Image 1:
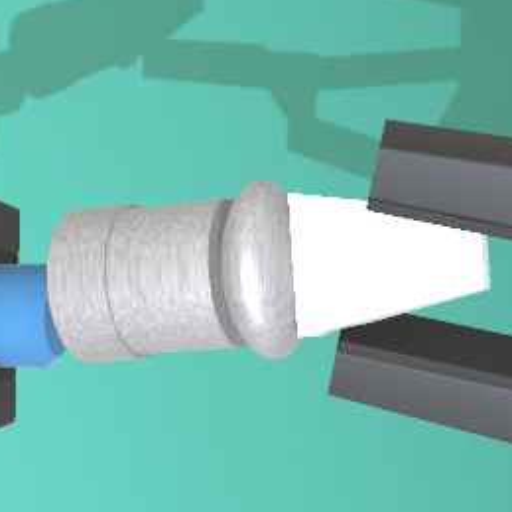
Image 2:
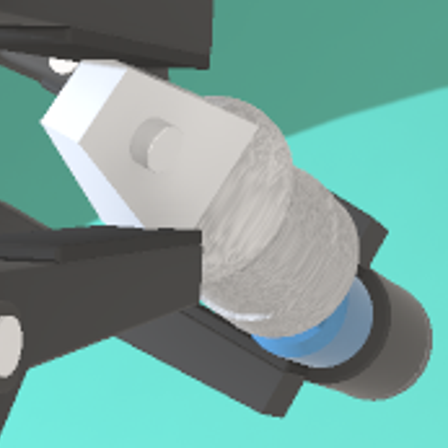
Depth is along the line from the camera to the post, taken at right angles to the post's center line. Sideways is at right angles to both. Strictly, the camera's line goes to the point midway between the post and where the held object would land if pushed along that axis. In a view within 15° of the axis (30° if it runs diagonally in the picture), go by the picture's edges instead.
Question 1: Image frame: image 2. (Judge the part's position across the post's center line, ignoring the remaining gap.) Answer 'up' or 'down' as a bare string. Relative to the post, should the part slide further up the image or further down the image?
down

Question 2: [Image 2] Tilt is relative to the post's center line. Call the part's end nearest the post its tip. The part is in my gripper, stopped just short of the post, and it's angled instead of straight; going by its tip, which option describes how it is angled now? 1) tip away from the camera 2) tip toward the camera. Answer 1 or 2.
2

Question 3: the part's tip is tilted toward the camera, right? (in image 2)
yes

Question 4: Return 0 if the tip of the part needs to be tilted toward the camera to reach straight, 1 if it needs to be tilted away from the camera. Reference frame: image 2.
1

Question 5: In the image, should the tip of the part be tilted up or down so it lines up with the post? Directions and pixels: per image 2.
up

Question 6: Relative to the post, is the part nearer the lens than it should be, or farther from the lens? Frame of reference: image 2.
Farther
